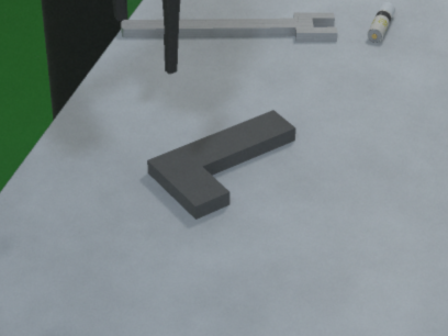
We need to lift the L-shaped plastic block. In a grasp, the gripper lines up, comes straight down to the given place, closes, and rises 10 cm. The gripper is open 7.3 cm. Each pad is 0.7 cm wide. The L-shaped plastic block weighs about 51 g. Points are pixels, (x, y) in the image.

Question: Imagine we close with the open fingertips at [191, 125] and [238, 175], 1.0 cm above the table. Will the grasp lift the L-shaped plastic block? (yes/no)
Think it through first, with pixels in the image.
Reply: Way in: clear.
The fingers overlap it by 0.3 cm from their tips.
Width at the pads: 2.9 cm
Once gripped, the pads press on it about 5° from head-on.
Weight: about 51 g
Center of mass: [217, 159], 0.9 cm horizontally from the middle of where it's gripped
The pads can hold that.
Answer: yes
